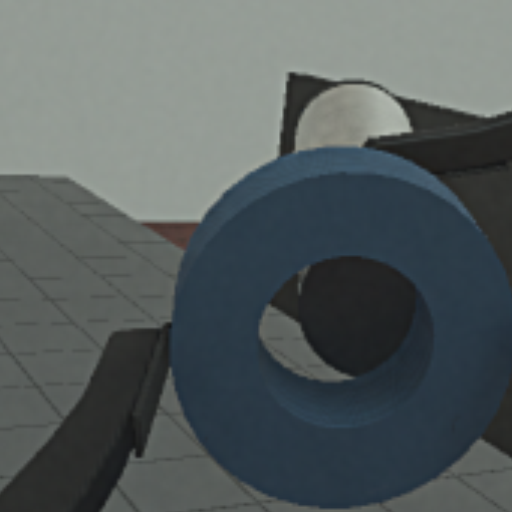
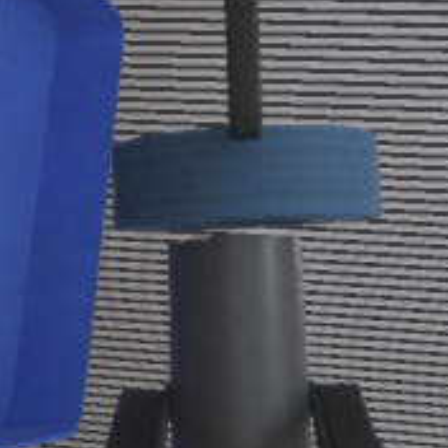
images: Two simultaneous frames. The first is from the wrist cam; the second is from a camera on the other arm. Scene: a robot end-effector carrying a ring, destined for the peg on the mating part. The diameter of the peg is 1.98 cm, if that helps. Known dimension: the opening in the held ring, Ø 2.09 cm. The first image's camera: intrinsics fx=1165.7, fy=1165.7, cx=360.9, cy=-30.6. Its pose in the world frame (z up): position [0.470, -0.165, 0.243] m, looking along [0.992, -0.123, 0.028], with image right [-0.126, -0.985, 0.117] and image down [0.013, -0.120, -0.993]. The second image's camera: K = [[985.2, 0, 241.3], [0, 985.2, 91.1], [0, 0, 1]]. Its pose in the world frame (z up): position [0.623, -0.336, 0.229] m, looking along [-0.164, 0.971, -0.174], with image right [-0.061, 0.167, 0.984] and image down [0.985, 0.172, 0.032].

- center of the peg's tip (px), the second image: (234, 243)
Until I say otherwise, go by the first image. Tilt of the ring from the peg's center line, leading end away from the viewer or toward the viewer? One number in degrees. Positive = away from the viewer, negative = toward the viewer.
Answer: -1.1
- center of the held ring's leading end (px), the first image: (335, 302)
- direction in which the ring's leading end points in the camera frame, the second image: [0.05, 0.98, -0.17]
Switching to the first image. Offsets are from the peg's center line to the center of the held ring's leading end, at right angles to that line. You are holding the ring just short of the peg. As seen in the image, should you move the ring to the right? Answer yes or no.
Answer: Yes
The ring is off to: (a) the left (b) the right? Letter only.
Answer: a
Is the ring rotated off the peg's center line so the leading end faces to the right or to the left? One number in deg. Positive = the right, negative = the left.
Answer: -5.1
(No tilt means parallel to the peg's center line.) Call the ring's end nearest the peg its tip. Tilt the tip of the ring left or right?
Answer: Right
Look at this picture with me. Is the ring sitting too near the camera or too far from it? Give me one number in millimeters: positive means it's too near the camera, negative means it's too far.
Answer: +2.3 mm
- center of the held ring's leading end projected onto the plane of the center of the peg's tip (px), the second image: (249, 246)
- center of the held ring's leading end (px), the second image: (248, 224)
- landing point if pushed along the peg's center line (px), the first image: (335, 292)
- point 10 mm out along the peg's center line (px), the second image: (232, 176)
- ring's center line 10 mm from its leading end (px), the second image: (244, 159)
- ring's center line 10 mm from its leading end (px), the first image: (344, 334)
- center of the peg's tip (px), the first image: (373, 306)
